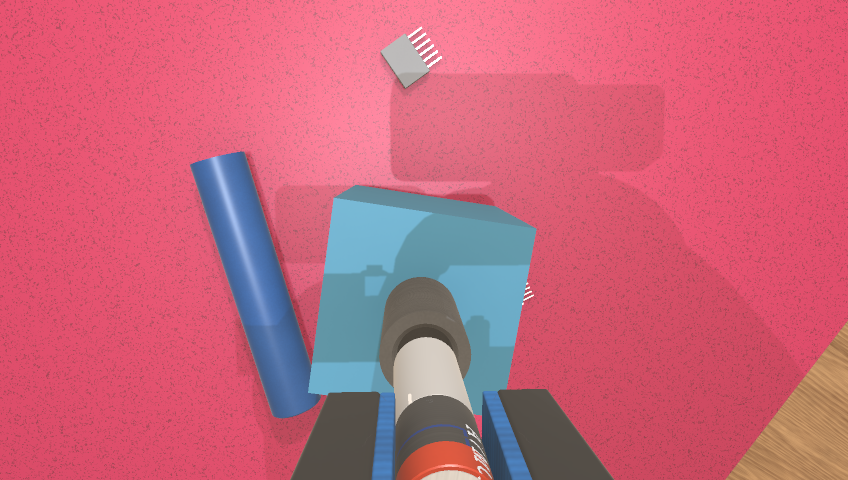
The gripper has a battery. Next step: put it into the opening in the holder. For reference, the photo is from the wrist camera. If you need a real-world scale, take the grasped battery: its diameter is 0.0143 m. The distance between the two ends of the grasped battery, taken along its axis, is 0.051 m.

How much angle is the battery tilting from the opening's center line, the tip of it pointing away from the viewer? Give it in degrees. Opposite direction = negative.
-0.9
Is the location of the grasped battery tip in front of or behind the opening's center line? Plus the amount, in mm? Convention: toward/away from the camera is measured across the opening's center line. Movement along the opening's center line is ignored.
In front, 11.8 mm
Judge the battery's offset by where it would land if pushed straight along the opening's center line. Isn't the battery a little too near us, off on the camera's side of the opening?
Yes
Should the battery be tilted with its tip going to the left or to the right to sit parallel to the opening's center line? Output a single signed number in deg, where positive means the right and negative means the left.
1.2
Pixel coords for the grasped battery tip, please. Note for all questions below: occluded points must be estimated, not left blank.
(425, 367)
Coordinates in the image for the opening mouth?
(425, 356)
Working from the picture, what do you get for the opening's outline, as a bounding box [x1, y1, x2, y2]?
[396, 328, 453, 382]
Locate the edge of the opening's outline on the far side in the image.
(428, 382)
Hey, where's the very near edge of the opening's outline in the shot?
(422, 328)
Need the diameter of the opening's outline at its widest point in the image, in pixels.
57 px
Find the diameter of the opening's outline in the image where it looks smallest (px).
54 px
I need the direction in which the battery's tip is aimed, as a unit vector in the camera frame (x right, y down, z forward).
[-0.06, -0.17, 0.98]
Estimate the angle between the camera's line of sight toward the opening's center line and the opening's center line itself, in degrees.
20.9°
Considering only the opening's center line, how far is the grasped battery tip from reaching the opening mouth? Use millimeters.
37.8 mm
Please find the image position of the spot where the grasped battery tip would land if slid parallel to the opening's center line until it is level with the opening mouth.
(420, 317)
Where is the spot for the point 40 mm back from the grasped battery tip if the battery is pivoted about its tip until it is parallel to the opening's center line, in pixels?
(435, 468)
